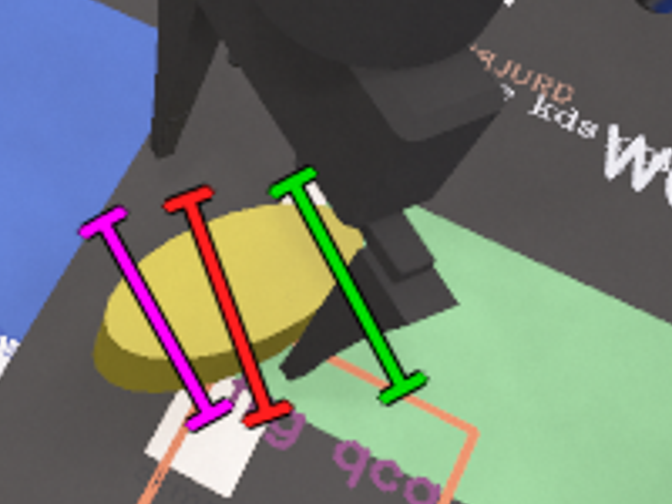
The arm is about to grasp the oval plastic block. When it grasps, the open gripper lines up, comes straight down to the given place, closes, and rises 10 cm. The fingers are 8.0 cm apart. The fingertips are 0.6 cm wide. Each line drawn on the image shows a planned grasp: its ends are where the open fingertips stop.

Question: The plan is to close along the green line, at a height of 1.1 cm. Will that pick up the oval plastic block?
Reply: No
